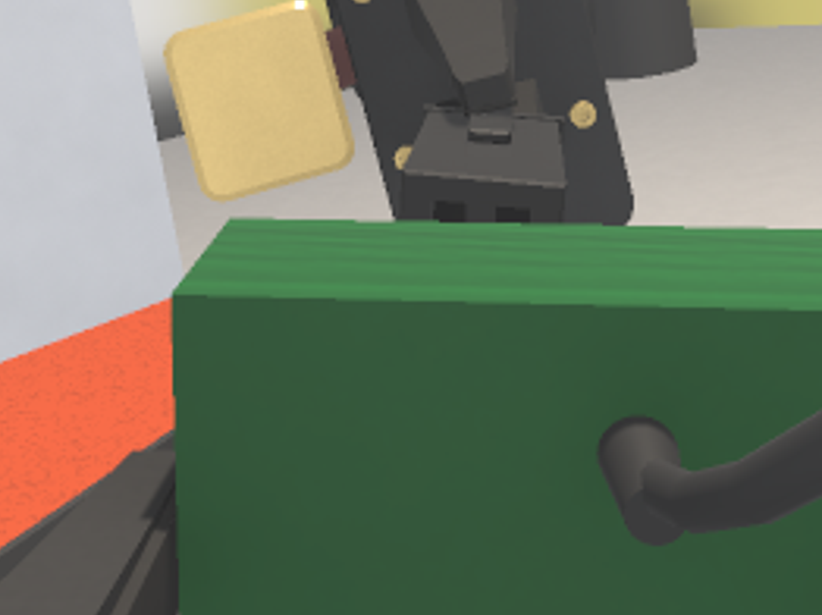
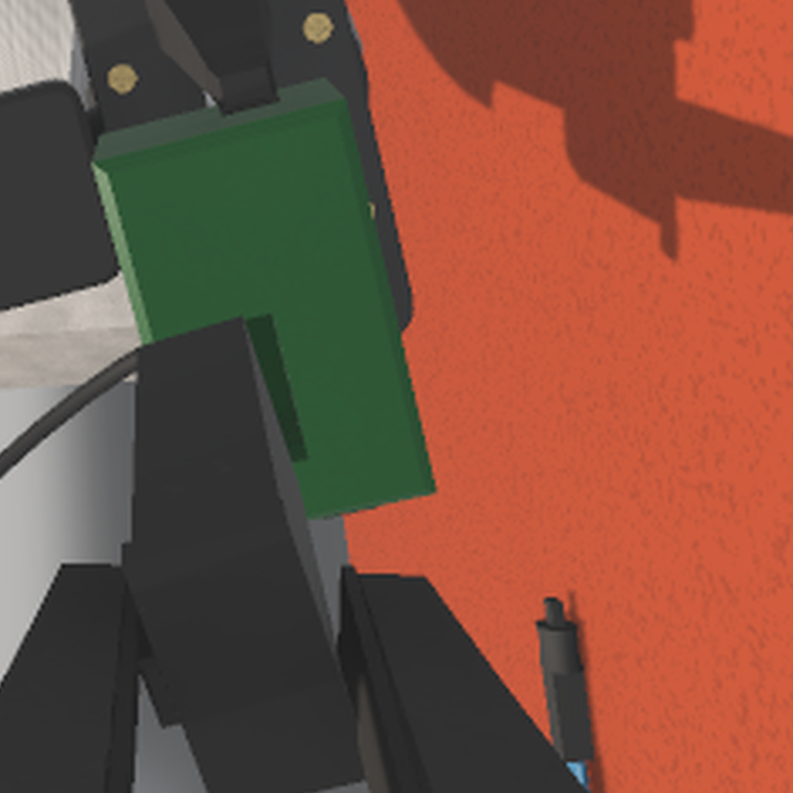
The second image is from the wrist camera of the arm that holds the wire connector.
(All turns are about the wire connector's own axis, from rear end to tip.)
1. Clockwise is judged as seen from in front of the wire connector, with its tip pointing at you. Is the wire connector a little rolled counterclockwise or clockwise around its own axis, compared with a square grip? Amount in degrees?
18° clockwise

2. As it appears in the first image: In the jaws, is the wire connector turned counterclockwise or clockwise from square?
Clockwise

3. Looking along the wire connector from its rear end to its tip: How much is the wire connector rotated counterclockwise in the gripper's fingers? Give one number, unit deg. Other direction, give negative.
18
